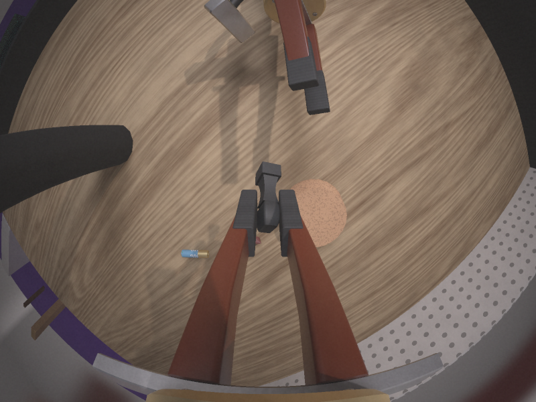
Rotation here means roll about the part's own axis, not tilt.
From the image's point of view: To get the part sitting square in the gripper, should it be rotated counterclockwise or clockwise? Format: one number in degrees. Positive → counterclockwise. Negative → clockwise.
19
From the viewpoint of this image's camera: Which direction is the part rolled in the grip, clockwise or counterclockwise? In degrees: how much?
Clockwise, 19°
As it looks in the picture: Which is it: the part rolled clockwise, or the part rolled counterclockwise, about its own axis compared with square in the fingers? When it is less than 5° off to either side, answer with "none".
Clockwise
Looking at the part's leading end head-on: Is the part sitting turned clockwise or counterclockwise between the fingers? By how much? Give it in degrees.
Counterclockwise, 19°
